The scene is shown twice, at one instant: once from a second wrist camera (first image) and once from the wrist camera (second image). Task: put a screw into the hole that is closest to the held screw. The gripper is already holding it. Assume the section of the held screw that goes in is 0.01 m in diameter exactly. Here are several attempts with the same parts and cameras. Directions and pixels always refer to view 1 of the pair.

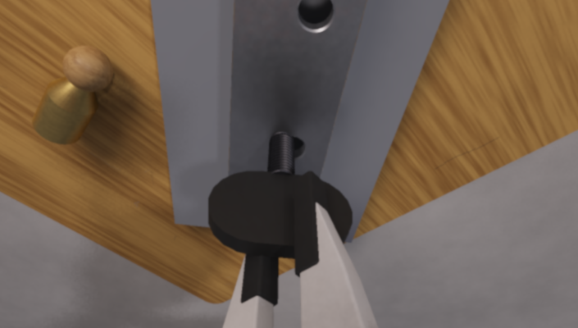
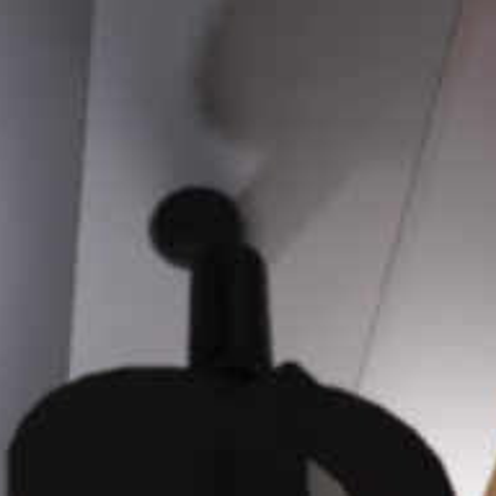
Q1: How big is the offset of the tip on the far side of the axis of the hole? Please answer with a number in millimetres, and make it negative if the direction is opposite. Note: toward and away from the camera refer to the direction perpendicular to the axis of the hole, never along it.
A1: -4.7
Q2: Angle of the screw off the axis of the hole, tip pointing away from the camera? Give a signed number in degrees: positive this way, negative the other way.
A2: 1
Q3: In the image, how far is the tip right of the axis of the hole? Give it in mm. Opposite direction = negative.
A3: -4.0
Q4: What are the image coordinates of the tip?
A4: [281, 141]
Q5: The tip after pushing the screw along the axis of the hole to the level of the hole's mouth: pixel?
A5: [281, 138]
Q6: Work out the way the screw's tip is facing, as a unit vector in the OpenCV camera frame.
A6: [0.00, -0.64, 0.77]

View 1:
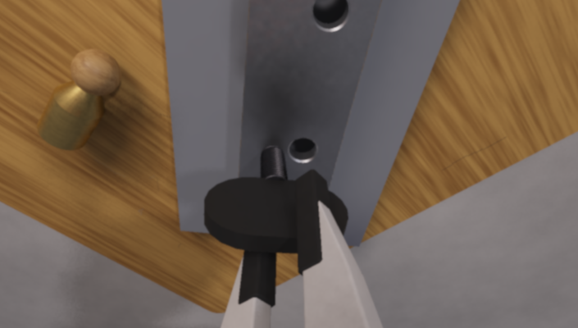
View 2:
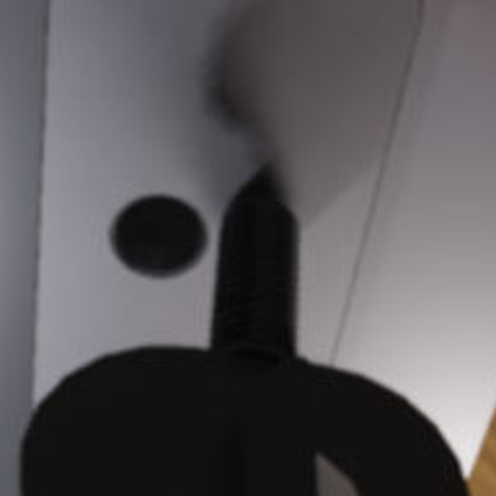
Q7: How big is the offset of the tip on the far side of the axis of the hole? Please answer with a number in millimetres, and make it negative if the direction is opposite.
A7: 2.0
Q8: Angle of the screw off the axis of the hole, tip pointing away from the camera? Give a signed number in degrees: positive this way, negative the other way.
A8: 9
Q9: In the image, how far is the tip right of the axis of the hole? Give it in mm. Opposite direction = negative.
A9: -12.3
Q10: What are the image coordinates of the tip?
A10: [272, 155]
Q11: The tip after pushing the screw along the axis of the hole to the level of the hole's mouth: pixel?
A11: [272, 154]
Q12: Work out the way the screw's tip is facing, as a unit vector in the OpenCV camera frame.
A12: [-0.06, -0.51, 0.86]
